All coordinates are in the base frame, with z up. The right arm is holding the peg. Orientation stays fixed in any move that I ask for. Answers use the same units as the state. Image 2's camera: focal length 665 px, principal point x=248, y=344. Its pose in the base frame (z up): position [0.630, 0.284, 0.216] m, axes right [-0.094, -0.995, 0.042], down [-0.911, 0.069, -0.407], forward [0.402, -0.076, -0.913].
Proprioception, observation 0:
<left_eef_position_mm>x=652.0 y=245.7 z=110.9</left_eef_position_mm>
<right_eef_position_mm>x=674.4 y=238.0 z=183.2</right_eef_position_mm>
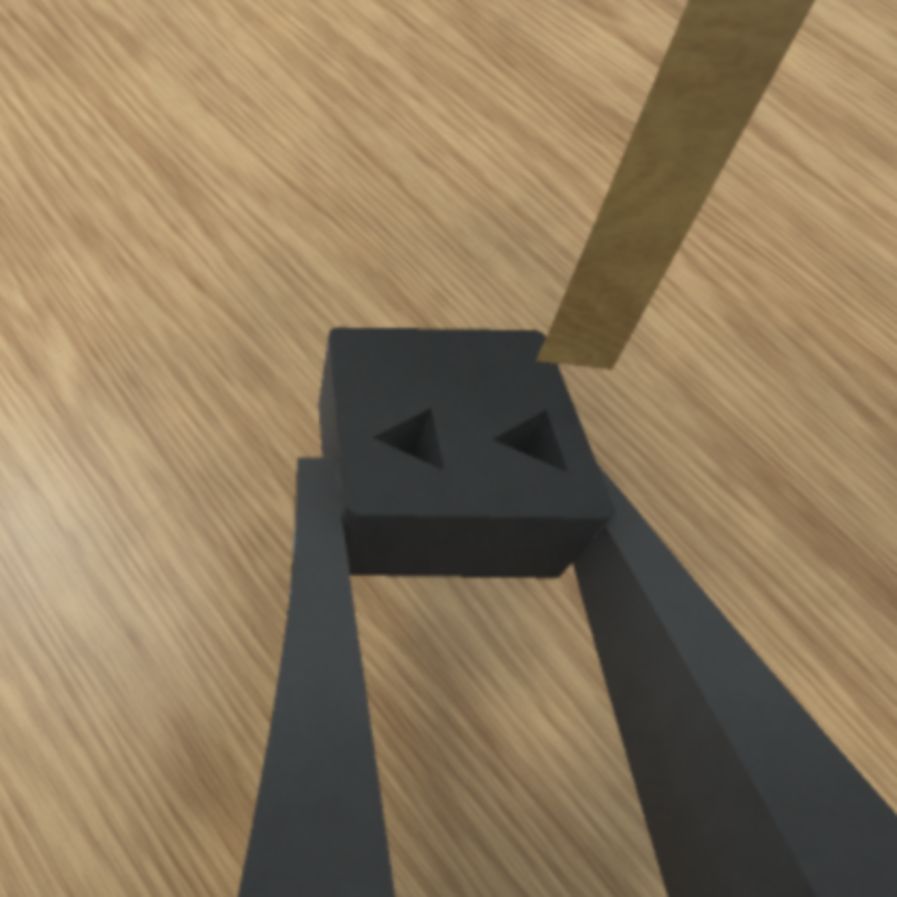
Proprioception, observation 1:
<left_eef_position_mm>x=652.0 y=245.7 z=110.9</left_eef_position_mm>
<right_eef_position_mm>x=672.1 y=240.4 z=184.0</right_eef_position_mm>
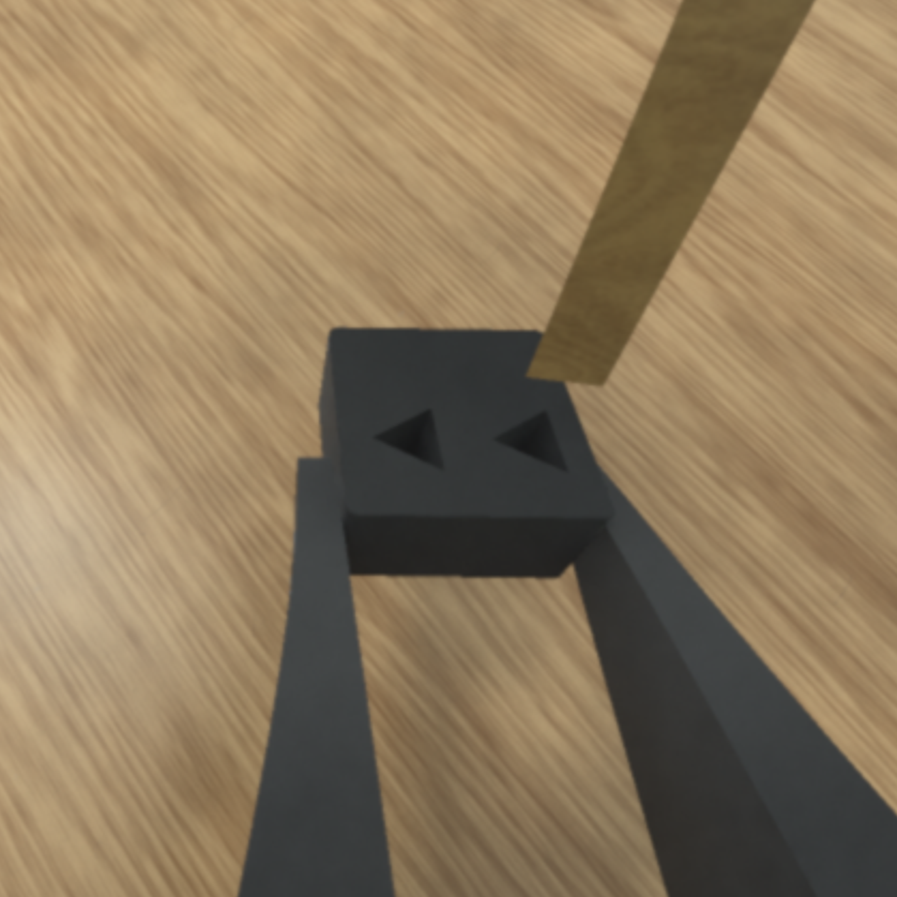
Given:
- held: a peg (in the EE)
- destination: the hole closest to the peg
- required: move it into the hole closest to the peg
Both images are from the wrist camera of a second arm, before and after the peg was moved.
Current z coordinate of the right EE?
184.0
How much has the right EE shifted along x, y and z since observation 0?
x=-2.3 y=2.4 z=0.8
